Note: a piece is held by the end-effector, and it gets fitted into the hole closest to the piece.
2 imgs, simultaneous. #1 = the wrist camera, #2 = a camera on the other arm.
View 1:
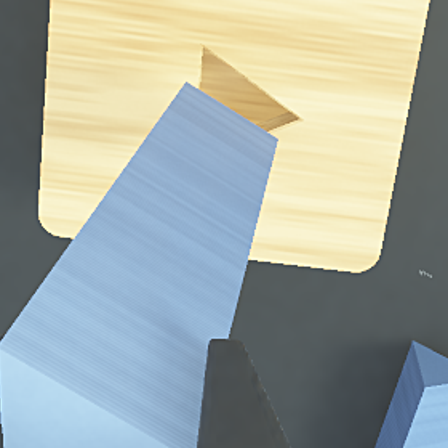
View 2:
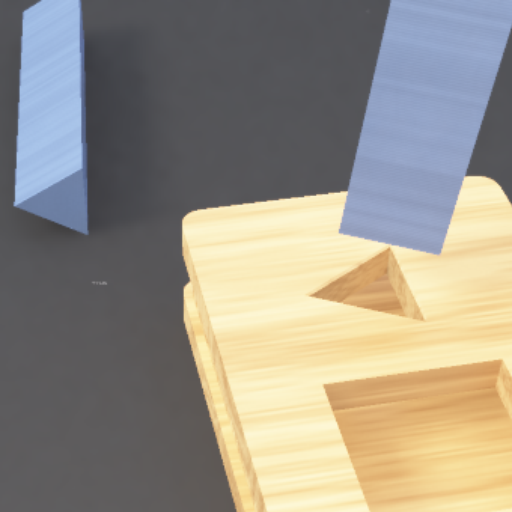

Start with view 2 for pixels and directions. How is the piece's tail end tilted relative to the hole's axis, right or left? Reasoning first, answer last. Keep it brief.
Tip at [392, 226]
30 mm back along its center line: [428, 91]
If it were straight, that would be at [411, 88]
The difference has a component of 17.1 px right
At about 5.76 px/mm, that's 17.1 / 5.76 = 3.0 mm
Its tail end leans asin(3.0 / 30) = 6° that way, so its tip points left
Final answer: right
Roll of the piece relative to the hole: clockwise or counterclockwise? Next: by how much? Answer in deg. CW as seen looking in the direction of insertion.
6° counterclockwise
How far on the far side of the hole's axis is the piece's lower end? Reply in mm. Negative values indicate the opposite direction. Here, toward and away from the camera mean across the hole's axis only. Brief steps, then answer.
View 2: tip at [392, 226], hole at [374, 285]
View 1: tip at [216, 135], hole at [230, 110]
Let g be the gap along the axis, d the offset away from view 2's camera, and s the offset to the right in view 2
s ≈ 1.9 mm
In view 2 it looks 11.7 mm out along the axis: 0.77 g + 0.64 d = 11.7
In view 1 it looks 4.8 mm out along the axis: 0.32 g + 0.88 d - 0.35 s = 4.8
Solving: g = 14.4 mm, d = 1.0 mm
Final answer: 1.0
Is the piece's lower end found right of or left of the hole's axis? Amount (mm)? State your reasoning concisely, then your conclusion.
Tip at [392, 226], hole at [374, 285]
Gap along the axis ≈ 14.5 mm
Pushed straight in, it lands at [384, 283]
Its miss has a component of 9.4 px right
Scale that way ≈ 4.98 px/mm
Offset = 9.4 / 4.98 = 1.9 mm
Final answer: 1.9 mm right
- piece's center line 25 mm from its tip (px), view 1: [194, 181]
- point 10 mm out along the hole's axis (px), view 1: [228, 127]
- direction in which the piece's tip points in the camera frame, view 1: [0.08, -0.29, 0.95]
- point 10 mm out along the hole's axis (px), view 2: [380, 246]
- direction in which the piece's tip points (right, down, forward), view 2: [-0.08, 0.65, 0.75]
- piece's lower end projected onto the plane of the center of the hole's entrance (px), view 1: [220, 110]
